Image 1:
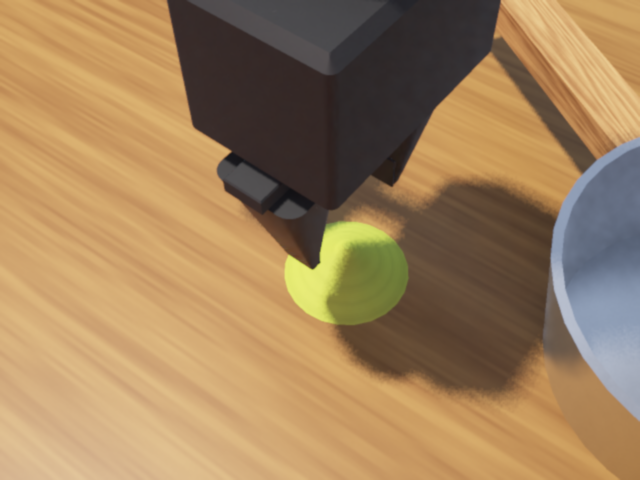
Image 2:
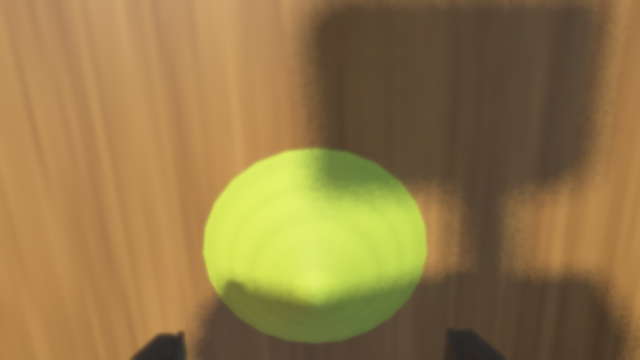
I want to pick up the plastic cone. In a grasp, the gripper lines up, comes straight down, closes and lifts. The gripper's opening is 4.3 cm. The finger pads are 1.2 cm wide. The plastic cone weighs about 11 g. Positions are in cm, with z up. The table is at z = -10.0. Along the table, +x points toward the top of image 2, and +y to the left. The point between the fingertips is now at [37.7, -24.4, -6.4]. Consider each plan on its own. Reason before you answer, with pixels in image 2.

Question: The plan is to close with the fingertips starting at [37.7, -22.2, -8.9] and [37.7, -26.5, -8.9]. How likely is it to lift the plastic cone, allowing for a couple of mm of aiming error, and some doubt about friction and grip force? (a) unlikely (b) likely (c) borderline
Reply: Open fingertips: [209, 277] and [418, 275]
Their height above the table: 1.1 cm
Way in: clear.
The fingers overlap it by 0.7 cm from their tips.
They meet a corner or a slope.
That's too steep for friction to hold.
Answer: a

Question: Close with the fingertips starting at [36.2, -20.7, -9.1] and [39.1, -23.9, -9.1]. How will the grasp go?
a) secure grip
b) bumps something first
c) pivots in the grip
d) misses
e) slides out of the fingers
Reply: Open fingertips: [146, 331] and [289, 211]
Their height above the table: 0.9 cm
Way in: a finger hits the plastic cone at [310, 232].
Answer: b
